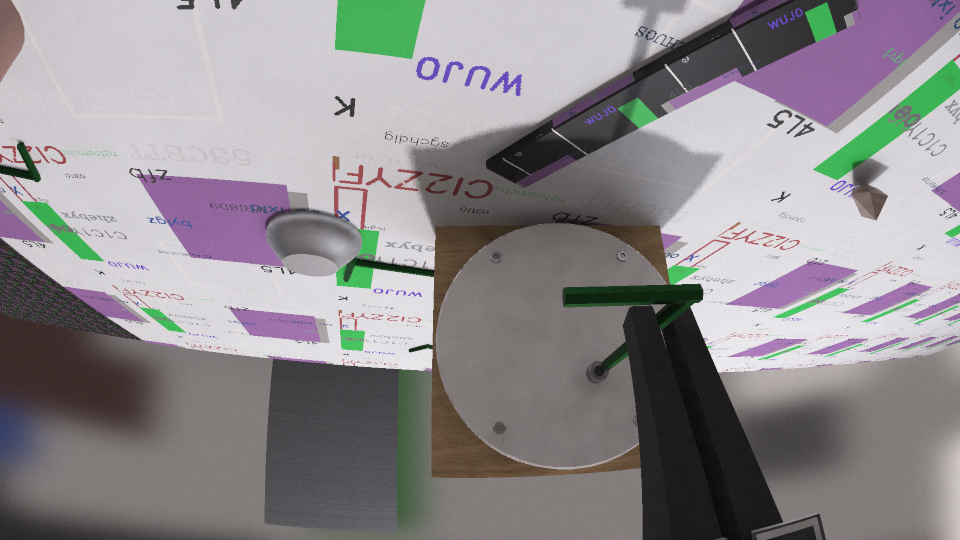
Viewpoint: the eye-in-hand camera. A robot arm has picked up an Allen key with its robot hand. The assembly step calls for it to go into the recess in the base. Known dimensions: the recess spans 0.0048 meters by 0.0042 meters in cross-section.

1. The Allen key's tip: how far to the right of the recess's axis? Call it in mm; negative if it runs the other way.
0.9
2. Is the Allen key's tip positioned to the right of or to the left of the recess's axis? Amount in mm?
Right, 0.9 mm
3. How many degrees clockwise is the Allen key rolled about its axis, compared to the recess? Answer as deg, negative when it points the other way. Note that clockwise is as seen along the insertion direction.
0
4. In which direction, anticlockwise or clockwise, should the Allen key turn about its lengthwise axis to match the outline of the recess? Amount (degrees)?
0 degrees
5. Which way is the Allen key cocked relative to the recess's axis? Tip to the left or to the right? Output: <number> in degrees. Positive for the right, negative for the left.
1
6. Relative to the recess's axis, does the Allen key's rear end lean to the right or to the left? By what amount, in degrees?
Left, 1 degree
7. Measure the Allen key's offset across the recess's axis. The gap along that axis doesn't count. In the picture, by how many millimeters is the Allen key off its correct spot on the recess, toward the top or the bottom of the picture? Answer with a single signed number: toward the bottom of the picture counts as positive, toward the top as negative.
-0.7 mm
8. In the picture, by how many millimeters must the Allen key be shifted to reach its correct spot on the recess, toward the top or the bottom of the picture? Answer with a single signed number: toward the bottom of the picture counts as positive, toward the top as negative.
+0.7 mm
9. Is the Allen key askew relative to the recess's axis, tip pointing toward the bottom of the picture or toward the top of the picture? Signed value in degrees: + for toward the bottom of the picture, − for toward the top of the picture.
0
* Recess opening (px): (599, 370)
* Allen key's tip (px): (605, 366)
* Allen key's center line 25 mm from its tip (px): (623, 351)
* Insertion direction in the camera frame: [0.01, 0.38, 0.92]
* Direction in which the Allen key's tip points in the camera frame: [0.02, 0.38, 0.92]
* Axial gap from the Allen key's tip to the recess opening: 6.3 mm
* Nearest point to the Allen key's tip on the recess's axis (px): (603, 367)
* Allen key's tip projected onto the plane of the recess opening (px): (601, 369)
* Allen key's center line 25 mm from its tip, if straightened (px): (624, 351)
